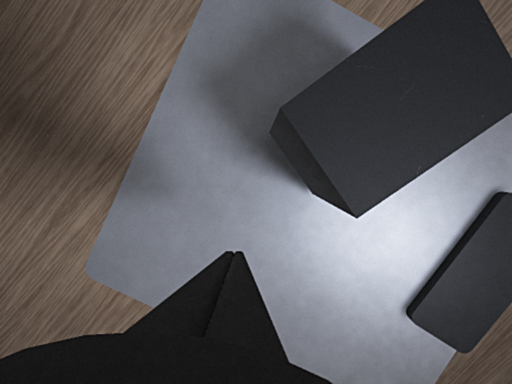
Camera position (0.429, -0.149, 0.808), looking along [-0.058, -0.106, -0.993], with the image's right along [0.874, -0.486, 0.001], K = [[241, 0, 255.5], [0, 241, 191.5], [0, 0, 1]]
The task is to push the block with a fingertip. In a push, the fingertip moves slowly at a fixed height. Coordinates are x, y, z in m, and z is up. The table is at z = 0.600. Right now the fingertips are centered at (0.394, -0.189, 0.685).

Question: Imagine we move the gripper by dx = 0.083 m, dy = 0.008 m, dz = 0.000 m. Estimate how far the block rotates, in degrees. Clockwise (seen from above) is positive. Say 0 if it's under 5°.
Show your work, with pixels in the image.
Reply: The push goes from (234, 260) to (367, 170).
In the image, it goes mostly right.
The center of mass is at (362, 120). Projected to the push's height, it's at (396, 106).
The push's line passes below the center of mass.
Pushing right, below the center of mass, turns it counterclockwise.
Answer: -10
